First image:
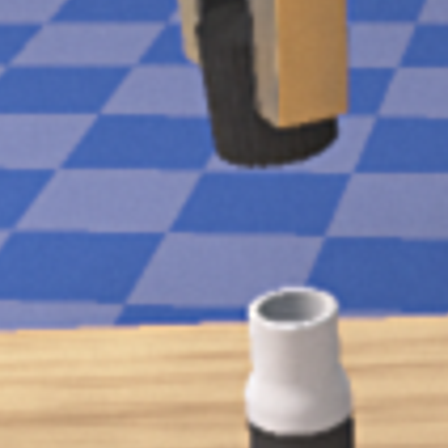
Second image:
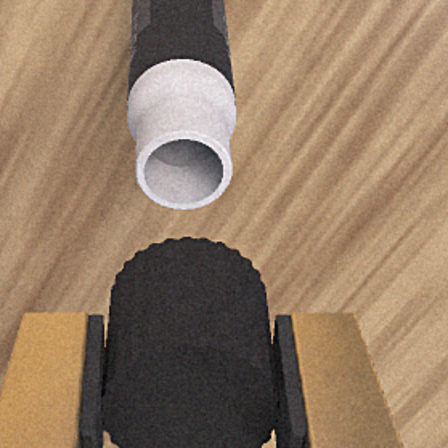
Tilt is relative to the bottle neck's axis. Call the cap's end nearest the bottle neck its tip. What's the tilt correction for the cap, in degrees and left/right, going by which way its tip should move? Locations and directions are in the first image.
4° left
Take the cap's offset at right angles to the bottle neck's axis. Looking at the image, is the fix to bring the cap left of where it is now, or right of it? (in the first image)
The fix is to bring it right.
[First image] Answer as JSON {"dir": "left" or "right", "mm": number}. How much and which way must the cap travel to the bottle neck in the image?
{"dir": "right", "mm": 1}
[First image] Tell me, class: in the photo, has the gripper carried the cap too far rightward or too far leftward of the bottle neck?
It has carried it too far leftward.
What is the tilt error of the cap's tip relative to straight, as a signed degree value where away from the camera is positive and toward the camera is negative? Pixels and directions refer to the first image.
+3°
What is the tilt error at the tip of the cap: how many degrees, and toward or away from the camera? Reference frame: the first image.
3° away from the camera
